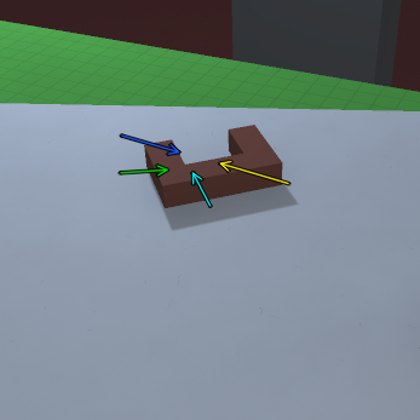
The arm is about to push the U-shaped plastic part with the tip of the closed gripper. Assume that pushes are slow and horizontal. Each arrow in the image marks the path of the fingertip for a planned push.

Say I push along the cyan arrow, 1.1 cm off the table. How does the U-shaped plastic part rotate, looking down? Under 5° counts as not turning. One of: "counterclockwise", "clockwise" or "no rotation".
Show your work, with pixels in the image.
The push goes from (210, 206) to (193, 173).
In the image, it goes mostly up.
The center of mass is at (214, 168). Projected to the push's height, it's at (213, 163).
The push's line passes left of the center of mass.
Pushing up, left of the center of mass, turns it clockwise.
Answer: clockwise
